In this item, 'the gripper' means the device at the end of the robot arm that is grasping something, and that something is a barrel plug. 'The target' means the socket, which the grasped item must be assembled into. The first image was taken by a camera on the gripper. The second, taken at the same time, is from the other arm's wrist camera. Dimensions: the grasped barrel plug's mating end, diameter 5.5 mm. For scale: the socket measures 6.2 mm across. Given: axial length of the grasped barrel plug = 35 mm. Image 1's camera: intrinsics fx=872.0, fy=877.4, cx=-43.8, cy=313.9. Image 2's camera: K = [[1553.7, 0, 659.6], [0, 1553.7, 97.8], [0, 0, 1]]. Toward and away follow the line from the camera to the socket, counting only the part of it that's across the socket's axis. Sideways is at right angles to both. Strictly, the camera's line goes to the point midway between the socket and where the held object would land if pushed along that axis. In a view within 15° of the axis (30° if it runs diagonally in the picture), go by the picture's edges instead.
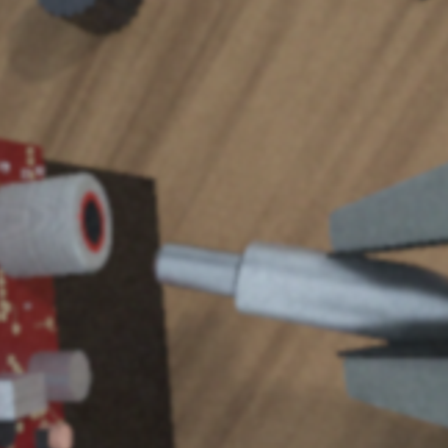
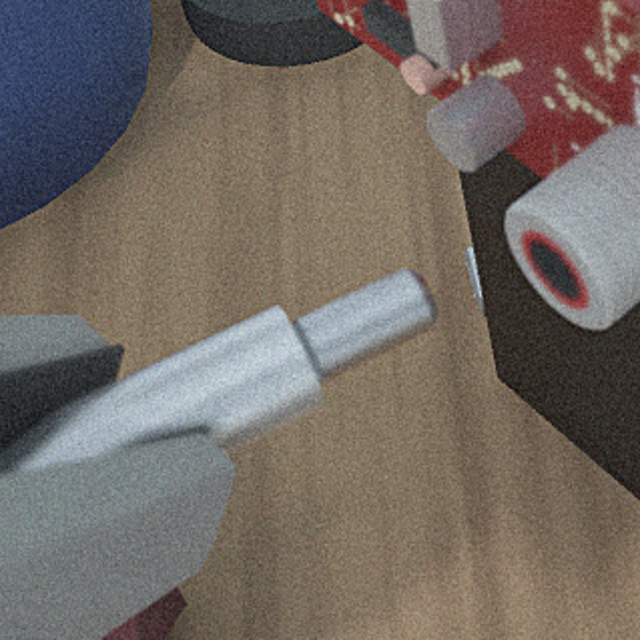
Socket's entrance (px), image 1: [92, 222]
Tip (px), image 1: [160, 261]
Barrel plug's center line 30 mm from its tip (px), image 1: [427, 307]
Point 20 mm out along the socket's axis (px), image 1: [249, 203]
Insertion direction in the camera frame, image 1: [-0.84, 0.05, 0.55]
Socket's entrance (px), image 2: [554, 270]
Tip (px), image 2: [427, 293]
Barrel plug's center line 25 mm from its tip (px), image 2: [127, 440]
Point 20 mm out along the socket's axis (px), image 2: [362, 426]
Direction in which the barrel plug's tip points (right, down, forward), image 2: [0.85, -0.40, 0.35]
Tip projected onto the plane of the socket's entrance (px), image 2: [506, 232]
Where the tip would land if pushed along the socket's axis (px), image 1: [96, 267]

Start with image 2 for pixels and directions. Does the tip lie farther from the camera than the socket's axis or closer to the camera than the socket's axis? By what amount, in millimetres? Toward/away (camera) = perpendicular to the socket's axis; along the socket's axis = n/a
Farther, 3 mm

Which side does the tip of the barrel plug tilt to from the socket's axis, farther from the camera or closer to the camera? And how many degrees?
Closer, 7.4 degrees

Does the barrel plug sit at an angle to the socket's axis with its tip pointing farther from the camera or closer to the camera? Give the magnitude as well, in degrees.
Closer, 7.4 degrees

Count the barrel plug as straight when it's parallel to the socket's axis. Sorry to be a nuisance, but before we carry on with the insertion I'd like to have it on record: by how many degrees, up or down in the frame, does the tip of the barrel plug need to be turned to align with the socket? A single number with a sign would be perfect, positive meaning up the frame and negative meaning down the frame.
+11.9°

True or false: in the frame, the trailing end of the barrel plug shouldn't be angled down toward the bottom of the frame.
False
